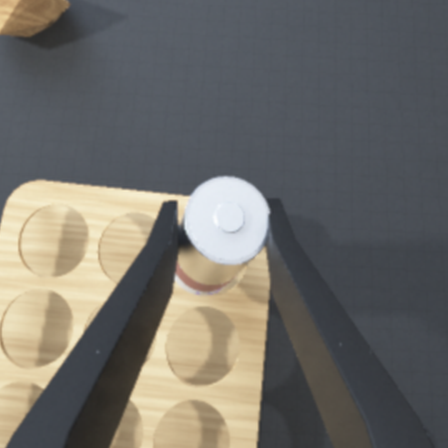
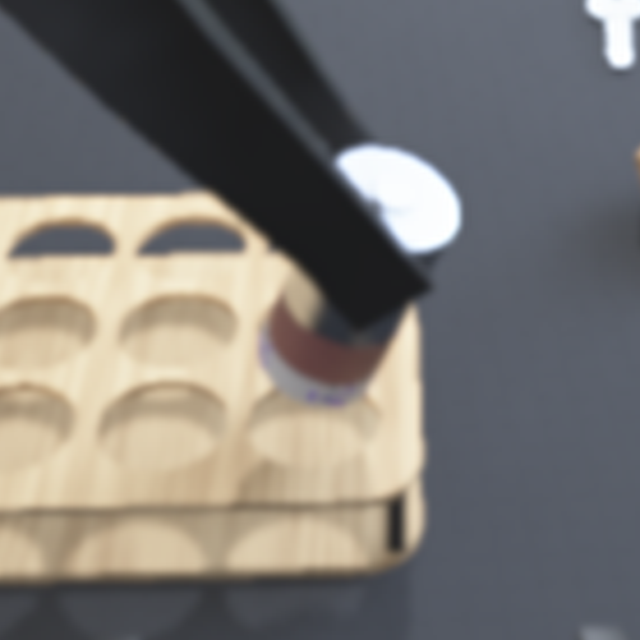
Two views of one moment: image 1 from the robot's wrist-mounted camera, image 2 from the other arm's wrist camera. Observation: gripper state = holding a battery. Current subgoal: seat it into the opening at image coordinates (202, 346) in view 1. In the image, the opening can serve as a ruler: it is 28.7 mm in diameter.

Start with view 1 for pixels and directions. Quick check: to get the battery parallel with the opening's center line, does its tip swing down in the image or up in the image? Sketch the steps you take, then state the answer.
Tip at (203, 258)
50 mm back along its center line: (229, 218)
If it were straight, that would be at (194, 279)
The difference has a component of 59.9 px up in the image
At about 3.72 px/mm, that's 59.9 / 3.72 = 16.1 mm
Its back end leans asin(16.1 / 50) = 19° that way, so its tip points down in the image
So: up
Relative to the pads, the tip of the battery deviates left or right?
left
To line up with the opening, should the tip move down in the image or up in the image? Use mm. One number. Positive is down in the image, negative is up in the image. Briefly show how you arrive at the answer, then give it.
Tip at (203, 258), opening at (202, 346)
Gap along the axis ≈ 14.2 mm
Pushed straight in, it lands at (205, 254)
Its miss has a component of 92.1 px up in the image
Scale that way ≈ 2.74 px/mm
Offset = 92.1 / 2.74 = 33.6 mm
So: 33.6
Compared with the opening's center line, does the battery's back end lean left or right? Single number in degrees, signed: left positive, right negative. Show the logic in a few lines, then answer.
Tip at (203, 258)
50 mm back along its center line: (229, 218)
If it were straight, that would be at (194, 279)
The difference has a component of 33.2 px right
At about 3.51 px/mm, that's 33.2 / 3.51 = 9.5 mm
Its back end leans asin(9.5 / 50) = 11° that way, so its tip points left
So: -11
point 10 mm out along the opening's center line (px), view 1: (201, 354)
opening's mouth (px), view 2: (161, 423)
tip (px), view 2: (315, 360)
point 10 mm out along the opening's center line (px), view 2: (157, 388)
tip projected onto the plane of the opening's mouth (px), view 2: (318, 410)
